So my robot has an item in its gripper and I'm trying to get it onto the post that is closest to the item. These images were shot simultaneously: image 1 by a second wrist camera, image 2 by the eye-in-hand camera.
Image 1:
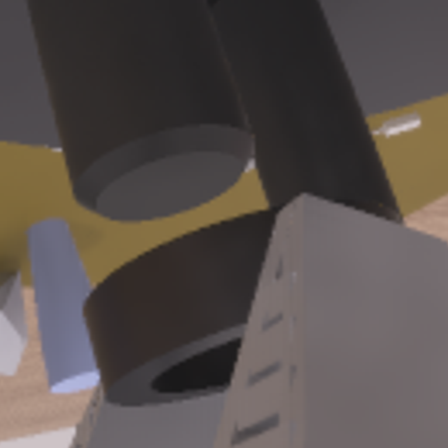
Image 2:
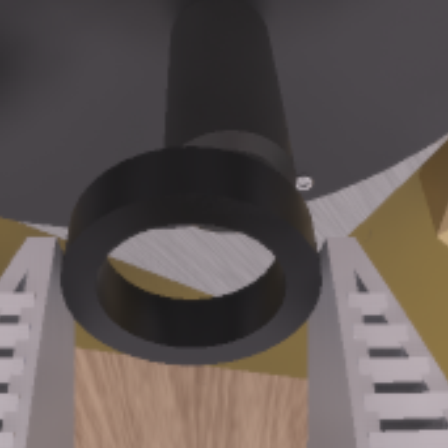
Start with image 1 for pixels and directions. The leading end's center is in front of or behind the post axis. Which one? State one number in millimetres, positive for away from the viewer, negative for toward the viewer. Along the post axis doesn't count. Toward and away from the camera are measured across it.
-4
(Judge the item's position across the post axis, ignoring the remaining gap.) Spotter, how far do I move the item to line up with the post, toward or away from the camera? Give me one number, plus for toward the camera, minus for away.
-4 mm
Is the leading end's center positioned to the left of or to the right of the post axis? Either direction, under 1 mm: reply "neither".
Right
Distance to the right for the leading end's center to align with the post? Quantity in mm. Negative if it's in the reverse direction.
-5
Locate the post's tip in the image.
(170, 188)
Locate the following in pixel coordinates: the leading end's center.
(242, 270)
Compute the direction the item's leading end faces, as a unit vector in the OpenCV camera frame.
[-0.29, -0.95, 0.15]
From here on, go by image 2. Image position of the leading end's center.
(191, 242)
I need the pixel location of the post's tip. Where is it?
(230, 193)
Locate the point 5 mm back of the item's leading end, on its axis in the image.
(191, 269)
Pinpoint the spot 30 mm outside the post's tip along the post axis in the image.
(239, 358)
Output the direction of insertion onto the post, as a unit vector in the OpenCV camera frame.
[0.00, -0.78, 0.63]
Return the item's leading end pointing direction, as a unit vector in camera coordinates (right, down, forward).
[0.00, -0.78, 0.62]
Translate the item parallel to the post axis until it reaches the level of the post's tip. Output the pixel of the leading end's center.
(191, 184)
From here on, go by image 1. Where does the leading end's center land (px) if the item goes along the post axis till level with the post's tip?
(208, 162)
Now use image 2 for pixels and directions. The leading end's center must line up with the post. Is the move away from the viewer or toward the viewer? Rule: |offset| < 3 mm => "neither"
neither
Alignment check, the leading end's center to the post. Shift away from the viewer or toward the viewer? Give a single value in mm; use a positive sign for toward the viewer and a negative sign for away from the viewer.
-2
